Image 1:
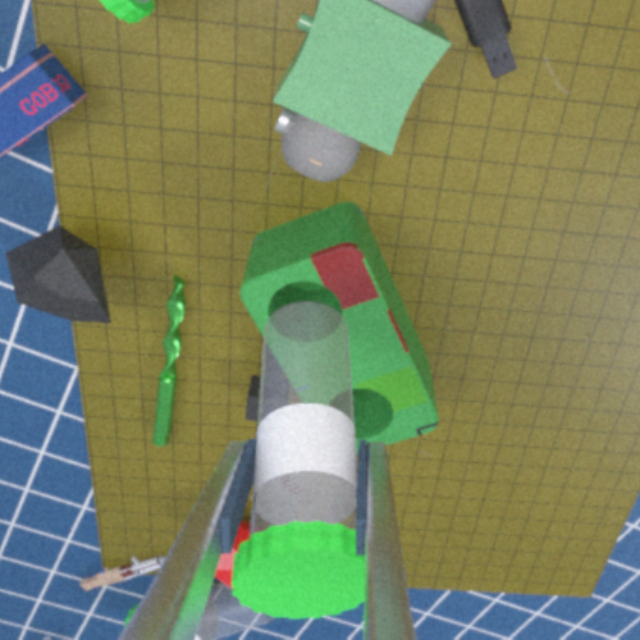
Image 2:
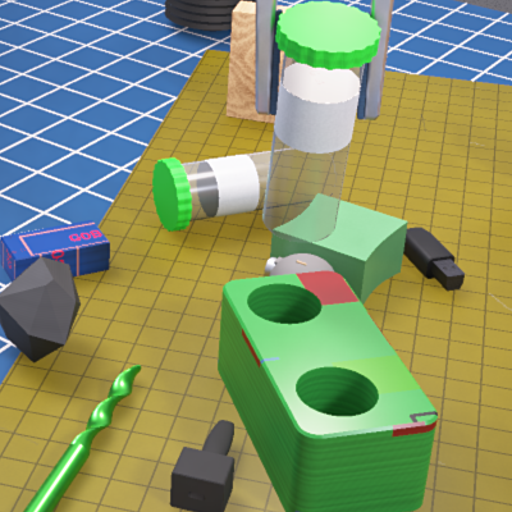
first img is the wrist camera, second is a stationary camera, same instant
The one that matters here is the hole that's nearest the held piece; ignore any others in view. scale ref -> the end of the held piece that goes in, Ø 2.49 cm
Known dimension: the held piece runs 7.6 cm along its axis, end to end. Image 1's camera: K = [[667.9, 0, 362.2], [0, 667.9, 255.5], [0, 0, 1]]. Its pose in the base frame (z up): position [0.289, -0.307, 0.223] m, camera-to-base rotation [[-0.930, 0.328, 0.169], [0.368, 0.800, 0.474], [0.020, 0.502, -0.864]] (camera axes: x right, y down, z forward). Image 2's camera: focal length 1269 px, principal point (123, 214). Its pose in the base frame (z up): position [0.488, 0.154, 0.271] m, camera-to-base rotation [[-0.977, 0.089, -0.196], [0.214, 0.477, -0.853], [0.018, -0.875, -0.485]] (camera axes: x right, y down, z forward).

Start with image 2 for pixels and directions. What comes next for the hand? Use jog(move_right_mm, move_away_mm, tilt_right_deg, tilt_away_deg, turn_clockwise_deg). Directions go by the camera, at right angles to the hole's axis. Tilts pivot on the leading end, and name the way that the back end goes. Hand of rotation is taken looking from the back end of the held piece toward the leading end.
jog(-2.2, -11.7, -3, 9, 0)
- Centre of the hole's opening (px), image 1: (305, 312)
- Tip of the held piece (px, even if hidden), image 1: (306, 330)
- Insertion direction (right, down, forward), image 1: [-0.02, -0.50, 0.86]
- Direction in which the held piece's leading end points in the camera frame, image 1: [-0.06, -0.63, 0.77]
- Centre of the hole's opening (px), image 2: (284, 303)
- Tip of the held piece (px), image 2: (298, 221)
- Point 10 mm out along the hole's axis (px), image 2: (286, 278)
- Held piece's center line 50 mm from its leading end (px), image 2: (318, 98)
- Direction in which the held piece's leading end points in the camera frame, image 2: [-0.04, 0.79, 0.62]
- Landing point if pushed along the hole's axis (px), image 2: (292, 286)
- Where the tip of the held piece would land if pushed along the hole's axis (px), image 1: (310, 283)
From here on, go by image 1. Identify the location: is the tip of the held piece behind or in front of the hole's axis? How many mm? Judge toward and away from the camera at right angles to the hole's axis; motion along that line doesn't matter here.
In front, 11.9 mm
